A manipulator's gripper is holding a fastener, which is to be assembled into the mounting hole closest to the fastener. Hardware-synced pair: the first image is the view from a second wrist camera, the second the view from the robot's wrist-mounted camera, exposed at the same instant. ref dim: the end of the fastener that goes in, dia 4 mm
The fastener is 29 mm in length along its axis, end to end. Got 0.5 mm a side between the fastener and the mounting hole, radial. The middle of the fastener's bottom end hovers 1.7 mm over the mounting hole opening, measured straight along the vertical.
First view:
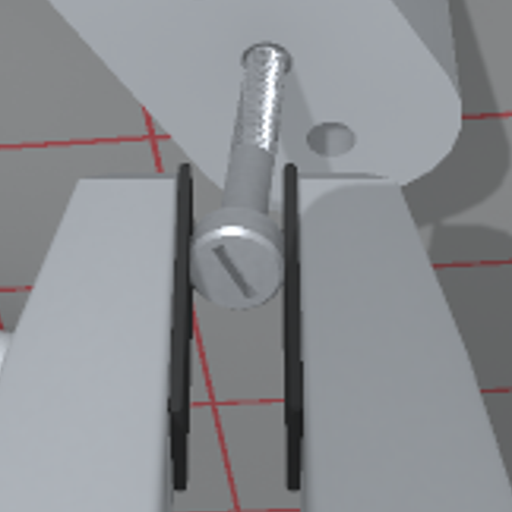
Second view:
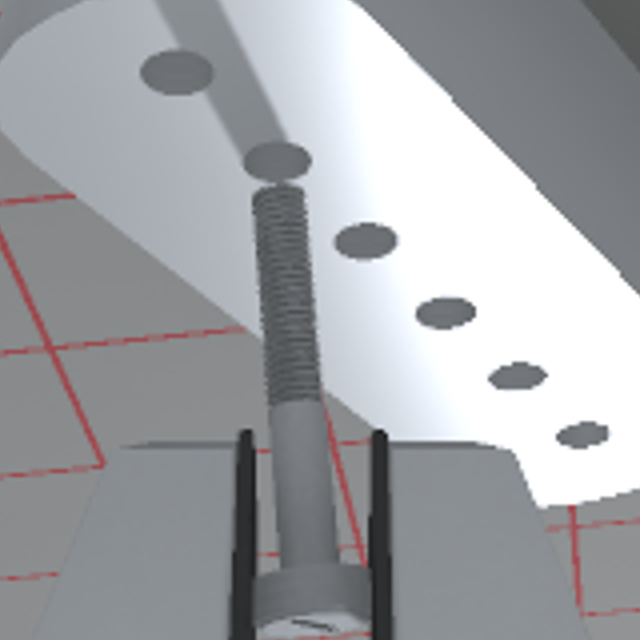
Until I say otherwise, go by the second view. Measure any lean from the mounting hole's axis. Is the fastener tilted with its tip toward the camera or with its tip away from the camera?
It's tilted 12° with its tip toward the camera.
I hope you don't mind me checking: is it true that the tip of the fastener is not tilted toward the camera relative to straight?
No
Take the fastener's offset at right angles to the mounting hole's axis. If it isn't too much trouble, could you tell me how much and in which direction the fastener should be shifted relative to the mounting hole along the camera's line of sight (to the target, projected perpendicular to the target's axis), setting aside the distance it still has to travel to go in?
1.5 mm toward the camera
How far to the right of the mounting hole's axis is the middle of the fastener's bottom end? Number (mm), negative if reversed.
0.0
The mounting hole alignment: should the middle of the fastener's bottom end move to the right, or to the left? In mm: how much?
0.0 mm
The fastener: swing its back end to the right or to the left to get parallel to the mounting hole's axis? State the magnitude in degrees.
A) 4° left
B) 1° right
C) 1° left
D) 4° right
A
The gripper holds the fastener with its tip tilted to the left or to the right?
The tip is tilted to the left.
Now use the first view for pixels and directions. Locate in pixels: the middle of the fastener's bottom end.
(266, 62)
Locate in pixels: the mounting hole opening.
(266, 61)
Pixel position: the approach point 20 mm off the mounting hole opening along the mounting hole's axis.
(261, 231)
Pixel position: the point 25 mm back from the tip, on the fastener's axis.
(240, 237)
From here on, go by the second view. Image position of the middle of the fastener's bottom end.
(278, 193)
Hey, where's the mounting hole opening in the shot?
(277, 162)
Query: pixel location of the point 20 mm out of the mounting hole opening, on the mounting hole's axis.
(281, 419)
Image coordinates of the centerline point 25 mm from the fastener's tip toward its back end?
(309, 559)
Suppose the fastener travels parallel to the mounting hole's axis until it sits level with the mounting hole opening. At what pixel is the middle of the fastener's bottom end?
(277, 174)
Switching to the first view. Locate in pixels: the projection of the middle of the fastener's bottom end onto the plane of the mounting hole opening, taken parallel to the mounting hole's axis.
(266, 50)
